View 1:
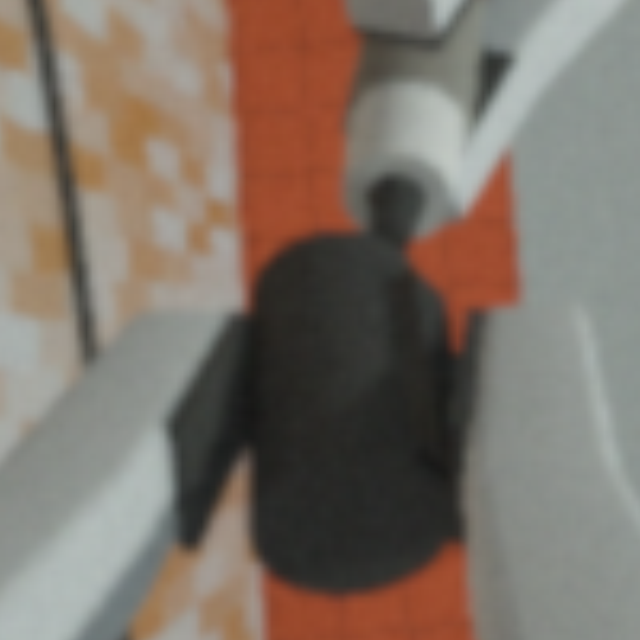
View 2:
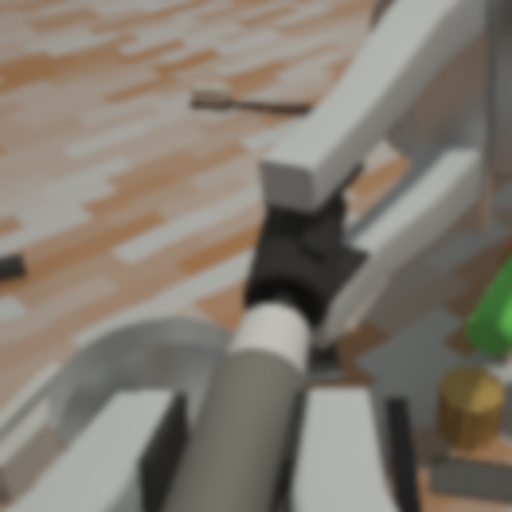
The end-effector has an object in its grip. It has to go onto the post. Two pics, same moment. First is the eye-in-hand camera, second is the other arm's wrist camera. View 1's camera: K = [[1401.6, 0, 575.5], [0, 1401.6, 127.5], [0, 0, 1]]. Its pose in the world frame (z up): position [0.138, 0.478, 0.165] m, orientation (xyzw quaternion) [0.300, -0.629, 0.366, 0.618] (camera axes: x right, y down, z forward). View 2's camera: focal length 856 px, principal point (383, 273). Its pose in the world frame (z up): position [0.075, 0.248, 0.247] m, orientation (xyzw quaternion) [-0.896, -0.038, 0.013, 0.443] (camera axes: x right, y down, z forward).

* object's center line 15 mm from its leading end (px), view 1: (344, 401)
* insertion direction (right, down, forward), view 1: [-0.01, -0.56, 0.83]
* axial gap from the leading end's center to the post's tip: 6.1 mm
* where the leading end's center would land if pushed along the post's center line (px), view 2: (279, 325)
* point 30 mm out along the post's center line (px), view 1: (354, 471)

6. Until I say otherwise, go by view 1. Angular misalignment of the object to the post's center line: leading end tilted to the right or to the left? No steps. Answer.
left

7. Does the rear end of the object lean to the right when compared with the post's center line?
yes
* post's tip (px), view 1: (389, 247)

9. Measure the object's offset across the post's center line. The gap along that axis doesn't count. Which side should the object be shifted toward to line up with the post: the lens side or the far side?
the lens side
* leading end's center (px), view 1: (335, 296)

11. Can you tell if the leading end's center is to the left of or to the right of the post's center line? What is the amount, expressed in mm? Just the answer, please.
left, 4.4 mm

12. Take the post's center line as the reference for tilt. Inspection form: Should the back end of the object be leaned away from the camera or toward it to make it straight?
The back end should be leaned 3° away from the camera.

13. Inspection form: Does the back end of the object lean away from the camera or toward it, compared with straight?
The back end leans 3° toward the camera.
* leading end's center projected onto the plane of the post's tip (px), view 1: (343, 256)
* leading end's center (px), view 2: (285, 305)
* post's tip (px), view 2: (283, 304)
